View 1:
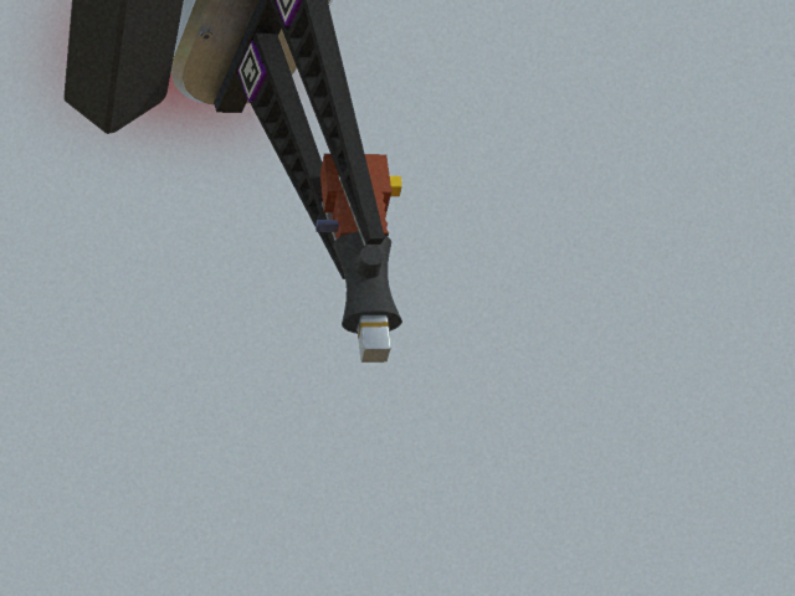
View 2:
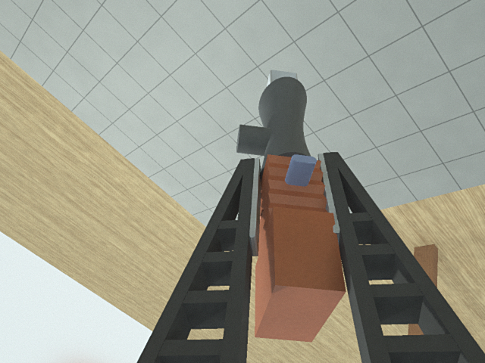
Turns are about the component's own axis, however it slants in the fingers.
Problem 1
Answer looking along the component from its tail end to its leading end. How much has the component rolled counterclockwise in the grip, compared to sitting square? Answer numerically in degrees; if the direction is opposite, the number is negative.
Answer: -15
